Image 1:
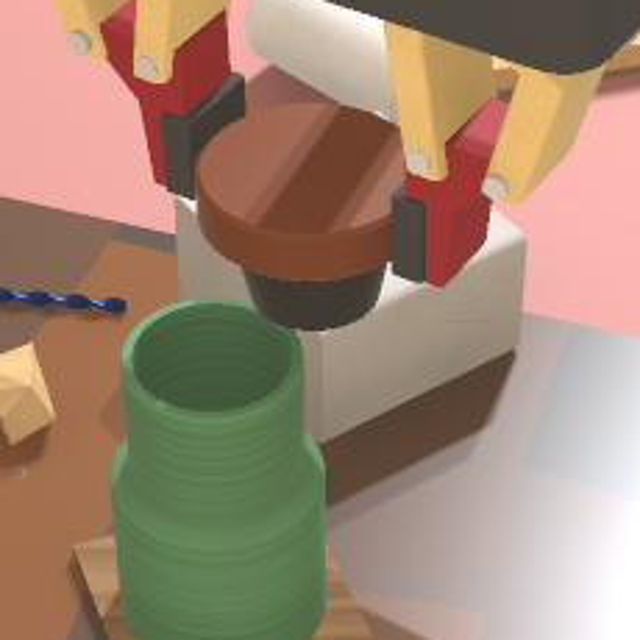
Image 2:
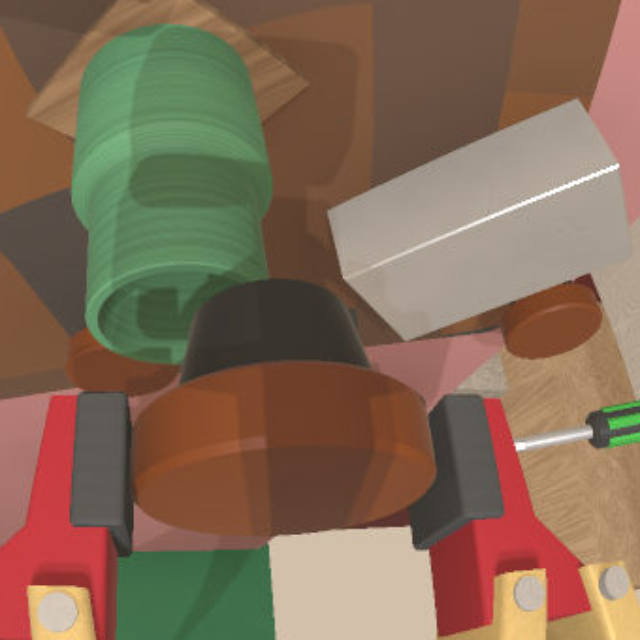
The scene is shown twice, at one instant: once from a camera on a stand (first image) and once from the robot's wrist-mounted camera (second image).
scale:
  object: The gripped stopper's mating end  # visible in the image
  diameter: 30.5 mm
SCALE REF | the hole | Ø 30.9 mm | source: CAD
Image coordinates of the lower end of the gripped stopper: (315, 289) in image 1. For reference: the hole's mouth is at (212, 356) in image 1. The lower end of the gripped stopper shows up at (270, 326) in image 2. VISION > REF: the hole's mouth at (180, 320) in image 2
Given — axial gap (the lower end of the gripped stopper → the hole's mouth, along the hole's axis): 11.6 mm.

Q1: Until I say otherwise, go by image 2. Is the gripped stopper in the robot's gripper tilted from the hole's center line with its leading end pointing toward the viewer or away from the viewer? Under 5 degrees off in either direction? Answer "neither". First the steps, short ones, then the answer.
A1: If it were straight, the gripped stopper would be seen about 59° from end-on
It's seen about 57° from end-on
Its rear end leans 59 - 57 = 2° toward the viewer, so its leading end points away from the viewer
=> neither

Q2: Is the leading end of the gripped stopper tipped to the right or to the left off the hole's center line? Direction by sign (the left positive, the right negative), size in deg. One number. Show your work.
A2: Leading end at (270, 326)
20 mm back along its center line: (280, 444)
If it were straight, that would be at (285, 445)
The difference has a component of 5.2 px to the left
At about 6.88 px/mm, that's 5.2 / 6.88 = 0.8 mm
Its rear end leans asin(0.8 / 20) = 2° that way, so its leading end points to the right
=> -2

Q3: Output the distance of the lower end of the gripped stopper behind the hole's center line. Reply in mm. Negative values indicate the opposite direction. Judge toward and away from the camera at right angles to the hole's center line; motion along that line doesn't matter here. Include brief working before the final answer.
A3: Image 2: leading end at (270, 326), hole at (180, 320)
Image 1: leading end at (315, 289), hole at (212, 356)
Let g be the gap along the axis, d the offset away from image 2's camera, and s the offset to the right in image 2
s ≈ 15.4 mm
In image 2 it looks 1.7 mm out along the axis: 0.84 g + 0.53 d - 0.04 s = 1.7
In image 1 it looks 11.9 mm out along the axis: 0.74 g - 0.59 d - 0.32 s = 11.9
Solving: g = 11.6 mm, d = -14.0 mm
=> -14.0
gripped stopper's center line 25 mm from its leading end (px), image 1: (311, 182)
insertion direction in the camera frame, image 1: [-0.03, 0.68, 0.73]
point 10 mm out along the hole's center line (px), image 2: (182, 367)
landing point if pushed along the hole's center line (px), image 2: (262, 268)
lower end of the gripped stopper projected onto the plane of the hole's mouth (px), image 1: (315, 335)
